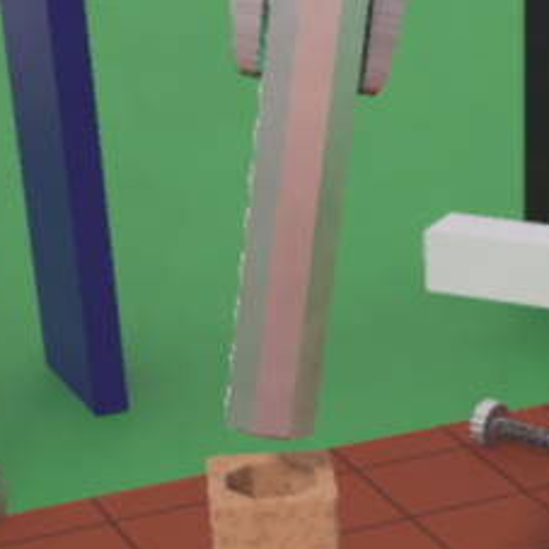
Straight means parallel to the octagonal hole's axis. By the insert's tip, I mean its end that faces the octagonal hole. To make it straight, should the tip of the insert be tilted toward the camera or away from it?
The tip should be tilted 6° away from the camera.
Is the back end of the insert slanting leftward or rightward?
It slants rightward.
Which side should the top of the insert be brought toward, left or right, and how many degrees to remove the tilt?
Left, 10°
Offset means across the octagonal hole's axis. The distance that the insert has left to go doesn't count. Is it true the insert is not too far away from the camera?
Yes
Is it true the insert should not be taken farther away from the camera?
No
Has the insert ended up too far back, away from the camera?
No
